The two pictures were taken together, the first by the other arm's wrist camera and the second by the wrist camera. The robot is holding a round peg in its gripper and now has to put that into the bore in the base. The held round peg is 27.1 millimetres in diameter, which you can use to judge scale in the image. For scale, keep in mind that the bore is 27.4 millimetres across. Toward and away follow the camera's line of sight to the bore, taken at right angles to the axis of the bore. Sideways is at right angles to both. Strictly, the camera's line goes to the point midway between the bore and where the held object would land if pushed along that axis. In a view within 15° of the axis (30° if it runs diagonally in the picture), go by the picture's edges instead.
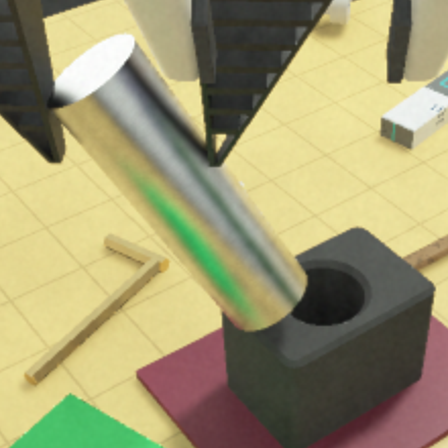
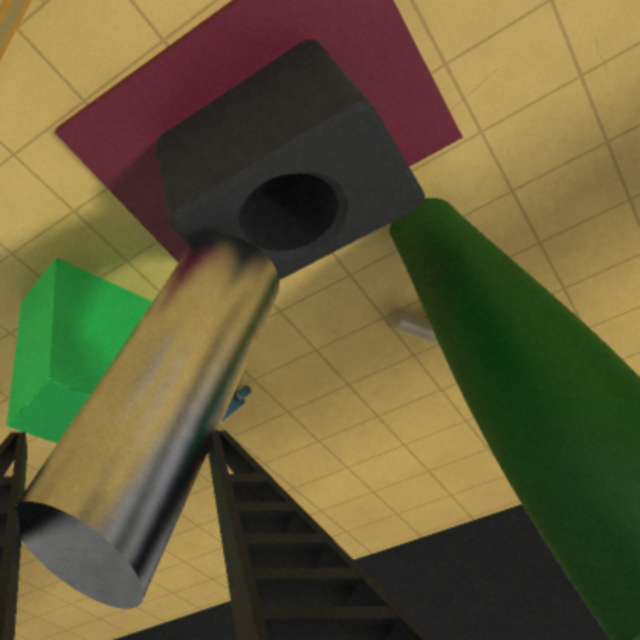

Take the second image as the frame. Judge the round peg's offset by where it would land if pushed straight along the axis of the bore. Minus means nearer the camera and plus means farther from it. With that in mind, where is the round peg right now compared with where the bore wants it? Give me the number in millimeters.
+4.8 mm

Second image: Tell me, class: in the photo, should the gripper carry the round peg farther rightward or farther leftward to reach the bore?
It should carry it farther rightward.

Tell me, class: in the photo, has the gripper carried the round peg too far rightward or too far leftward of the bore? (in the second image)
It has carried it too far leftward.

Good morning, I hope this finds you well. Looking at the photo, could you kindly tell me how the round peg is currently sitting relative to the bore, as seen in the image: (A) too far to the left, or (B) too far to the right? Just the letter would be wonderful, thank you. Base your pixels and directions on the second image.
A

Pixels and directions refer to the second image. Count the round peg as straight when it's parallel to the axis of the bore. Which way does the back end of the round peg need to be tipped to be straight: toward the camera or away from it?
The back end needs to be tipped away from the camera.

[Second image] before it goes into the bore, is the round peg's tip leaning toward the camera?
no

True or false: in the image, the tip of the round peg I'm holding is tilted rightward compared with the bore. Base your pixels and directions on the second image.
True

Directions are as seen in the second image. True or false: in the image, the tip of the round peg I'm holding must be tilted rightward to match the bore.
False

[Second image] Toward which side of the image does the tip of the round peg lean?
Right
